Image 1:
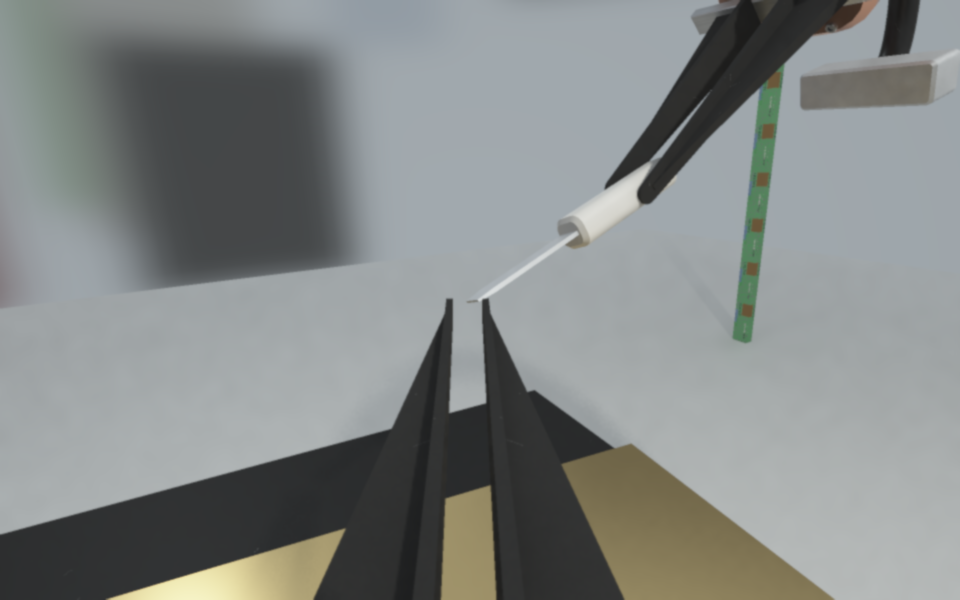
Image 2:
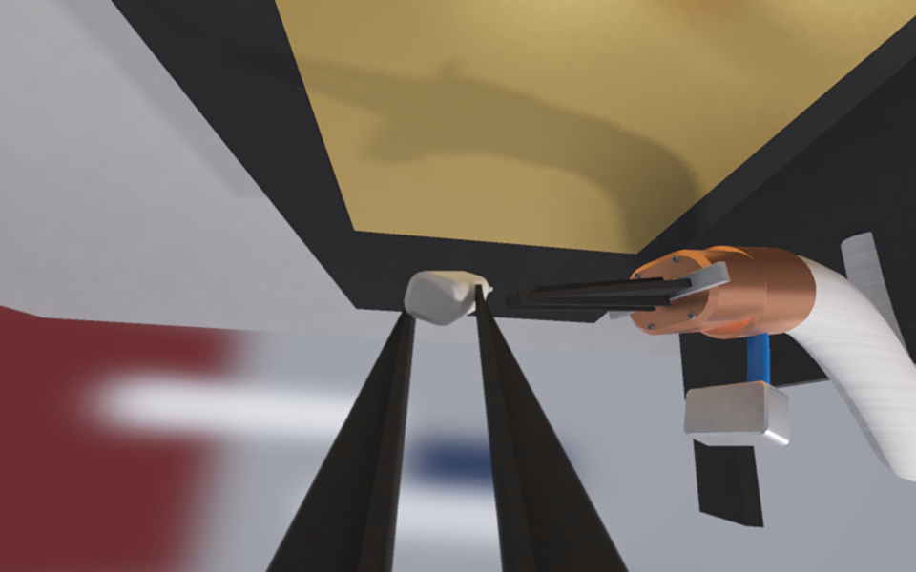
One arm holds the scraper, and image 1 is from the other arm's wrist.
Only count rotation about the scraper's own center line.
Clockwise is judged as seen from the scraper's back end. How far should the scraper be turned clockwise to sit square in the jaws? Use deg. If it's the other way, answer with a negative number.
-17
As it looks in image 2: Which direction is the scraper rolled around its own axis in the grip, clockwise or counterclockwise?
Clockwise
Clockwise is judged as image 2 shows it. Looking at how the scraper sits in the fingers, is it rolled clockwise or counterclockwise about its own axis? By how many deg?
Clockwise, 17 degrees
